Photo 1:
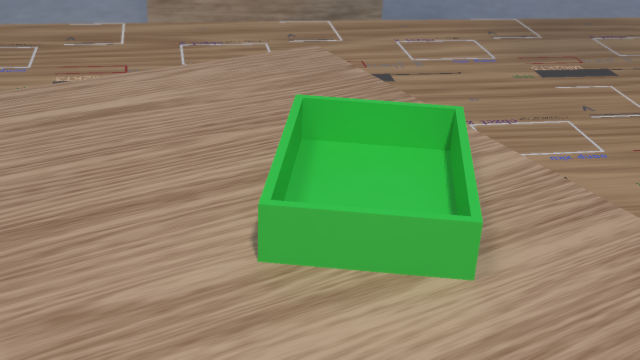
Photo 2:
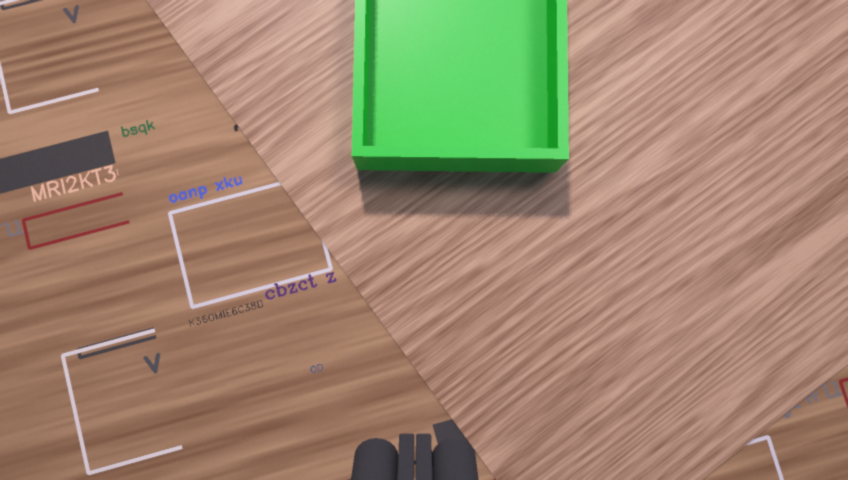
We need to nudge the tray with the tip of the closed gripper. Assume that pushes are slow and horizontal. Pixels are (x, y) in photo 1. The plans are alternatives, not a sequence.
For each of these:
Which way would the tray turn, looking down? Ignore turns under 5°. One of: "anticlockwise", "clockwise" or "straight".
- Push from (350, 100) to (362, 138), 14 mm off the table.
straight
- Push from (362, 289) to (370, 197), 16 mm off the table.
straight
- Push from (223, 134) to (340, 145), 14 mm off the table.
clockwise
